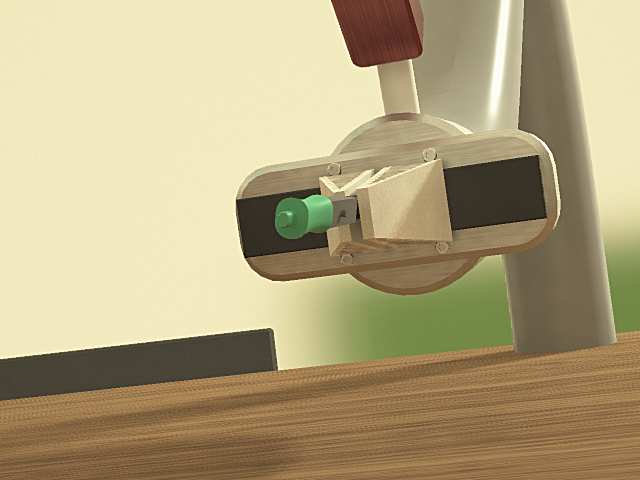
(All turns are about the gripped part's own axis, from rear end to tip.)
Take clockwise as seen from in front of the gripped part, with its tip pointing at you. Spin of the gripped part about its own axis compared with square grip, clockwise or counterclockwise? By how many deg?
Clockwise, 14°
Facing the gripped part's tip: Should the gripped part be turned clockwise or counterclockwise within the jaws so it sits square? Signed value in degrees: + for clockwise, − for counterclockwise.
-14
